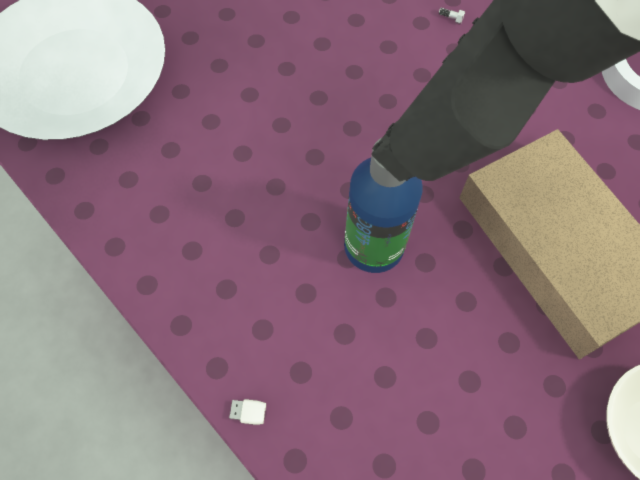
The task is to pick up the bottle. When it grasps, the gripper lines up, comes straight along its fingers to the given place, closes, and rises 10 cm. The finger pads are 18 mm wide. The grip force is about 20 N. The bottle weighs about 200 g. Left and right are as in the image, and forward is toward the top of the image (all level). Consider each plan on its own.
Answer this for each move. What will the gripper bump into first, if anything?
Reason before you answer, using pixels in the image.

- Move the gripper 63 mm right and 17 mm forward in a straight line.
Path of the gripper's tip: [425, 108] to [530, 85]
Height above the table: 217 mm to 217 mm
Nothing is in the way.
Answer: Nothing

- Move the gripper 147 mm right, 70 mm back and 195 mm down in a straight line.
Path of the gripper's tip: [425, 108] to [576, 326]
Height above the table: 217 mm to 22 mm
After 226 mm, a finger hits the box at [590, 283].
Answer: The box

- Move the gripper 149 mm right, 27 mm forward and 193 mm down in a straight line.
Path of the gripper's tip: [425, 108] to [560, 218]
Height above the table: 217 mm to 24 mm
After 219 mm, a finger hits the box at [575, 189].
Answer: The box

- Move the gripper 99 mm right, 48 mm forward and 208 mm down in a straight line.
Path of the gripper's tip: [425, 108] to [496, 204]
Height above the table: 217 mm to 9 mm
After 195 mm, a finger hits the box at [513, 173].
Answer: The box
